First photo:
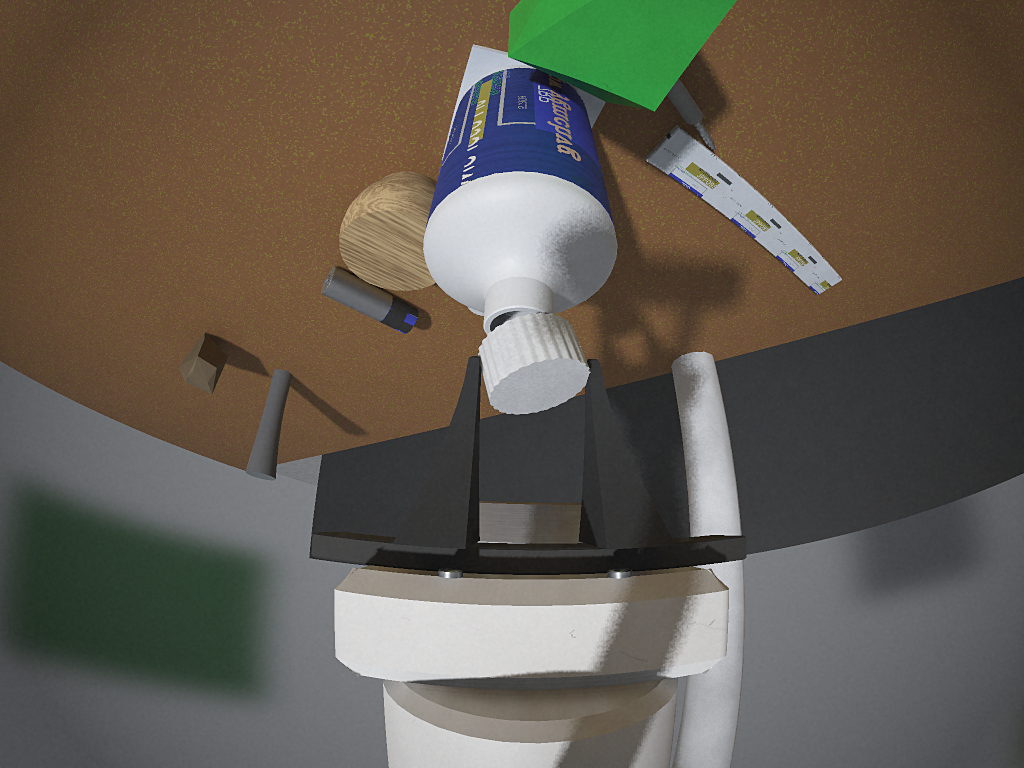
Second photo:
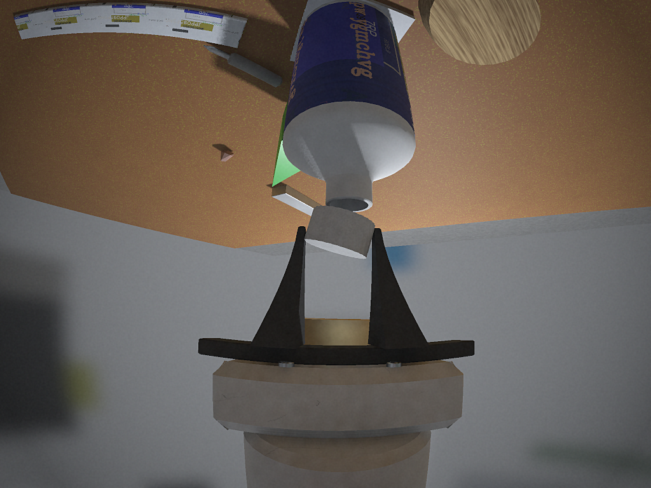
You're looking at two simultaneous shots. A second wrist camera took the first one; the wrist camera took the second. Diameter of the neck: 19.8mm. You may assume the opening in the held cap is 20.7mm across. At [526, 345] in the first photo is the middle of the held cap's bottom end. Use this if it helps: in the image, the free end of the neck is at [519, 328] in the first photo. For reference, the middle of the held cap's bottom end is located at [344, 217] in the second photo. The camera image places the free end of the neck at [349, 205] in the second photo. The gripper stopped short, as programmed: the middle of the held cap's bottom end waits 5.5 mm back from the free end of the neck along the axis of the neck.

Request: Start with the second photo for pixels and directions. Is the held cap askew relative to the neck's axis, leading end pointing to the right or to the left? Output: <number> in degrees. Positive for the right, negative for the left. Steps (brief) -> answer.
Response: Leading end at [344, 217]
10 mm back along its center line: [337, 240]
If it were straight, that would be at [343, 241]
The difference has a component of 6.4 px to the left
At about 2.47 px/mm, that's 6.4 / 2.47 = 2.6 mm
Its back end leans asin(2.6 / 10) = 15° that way, so its leading end points to the right
So: 15
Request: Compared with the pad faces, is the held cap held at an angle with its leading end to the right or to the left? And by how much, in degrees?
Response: right, 15°
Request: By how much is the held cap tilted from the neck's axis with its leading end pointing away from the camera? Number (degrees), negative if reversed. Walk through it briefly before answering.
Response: If it were straight, the held cap would be seen about 73° from end-on
It's seen about 76° from end-on
Its back end leans 76 - 73 = 3° further from the camera, so its leading end points nearer to the camera
So: -3
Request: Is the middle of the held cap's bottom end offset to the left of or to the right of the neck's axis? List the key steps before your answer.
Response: Leading end at [344, 217], neck at [349, 205]
Gap along the axis ≈ 5.5 mm
Pushed straight on, it lands at [344, 205]
Its miss has a component of 4.6 px to the left
Scale that way ≈ 2.39 px/mm
Offset = 4.6 / 2.39 = 1.9 mm
So: left
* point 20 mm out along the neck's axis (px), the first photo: [518, 394]
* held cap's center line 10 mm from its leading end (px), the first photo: [536, 376]
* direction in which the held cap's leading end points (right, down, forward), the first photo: [-0.26, -0.84, 0.47]
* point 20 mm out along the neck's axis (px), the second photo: [348, 252]
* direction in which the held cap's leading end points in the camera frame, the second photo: [0.28, -0.95, 0.13]
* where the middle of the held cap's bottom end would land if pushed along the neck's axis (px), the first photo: [526, 328]
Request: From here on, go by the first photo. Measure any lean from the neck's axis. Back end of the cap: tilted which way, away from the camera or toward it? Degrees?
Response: Toward the camera, 3°
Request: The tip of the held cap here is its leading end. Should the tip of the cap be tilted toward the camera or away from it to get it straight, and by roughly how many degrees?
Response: Toward the camera, 3°
